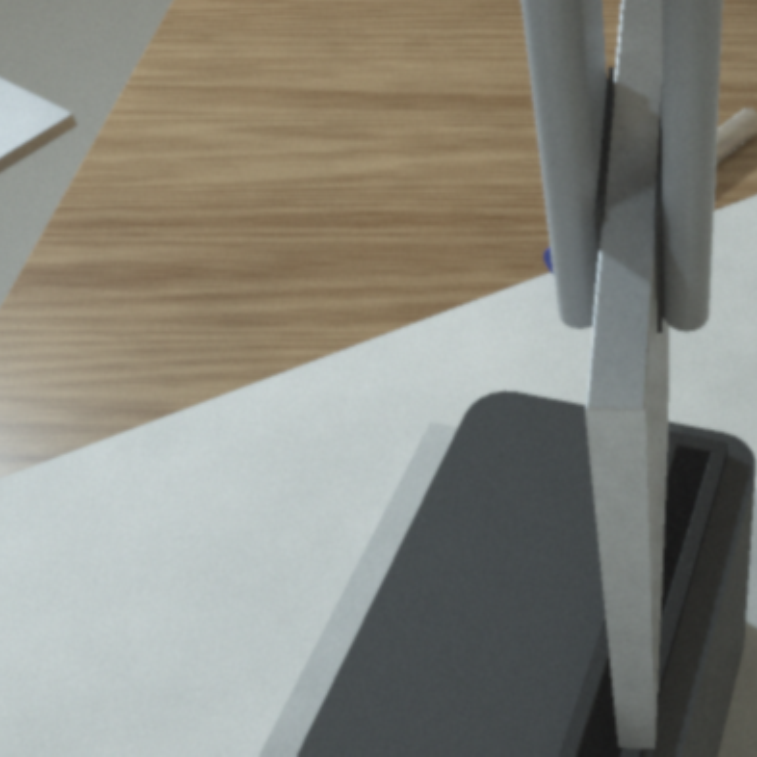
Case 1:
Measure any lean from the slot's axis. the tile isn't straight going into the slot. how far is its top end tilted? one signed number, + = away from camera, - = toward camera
-7°
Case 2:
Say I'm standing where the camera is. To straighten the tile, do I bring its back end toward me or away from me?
Away
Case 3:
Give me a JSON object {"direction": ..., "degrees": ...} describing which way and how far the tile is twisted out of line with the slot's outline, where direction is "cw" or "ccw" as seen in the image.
{"direction": "ccw", "degrees": 13}
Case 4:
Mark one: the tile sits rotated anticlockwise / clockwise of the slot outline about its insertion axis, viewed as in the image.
anticlockwise
